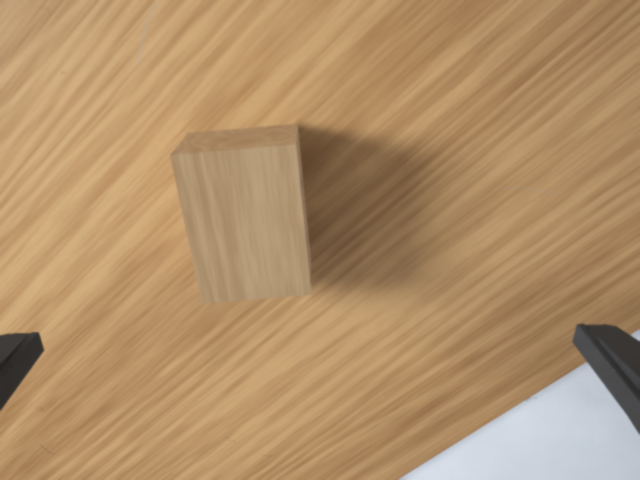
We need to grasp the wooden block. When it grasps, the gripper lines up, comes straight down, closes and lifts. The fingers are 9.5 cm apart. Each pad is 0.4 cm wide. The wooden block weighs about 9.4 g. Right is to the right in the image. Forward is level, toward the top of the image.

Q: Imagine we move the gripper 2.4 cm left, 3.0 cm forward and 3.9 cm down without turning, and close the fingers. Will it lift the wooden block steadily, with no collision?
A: No
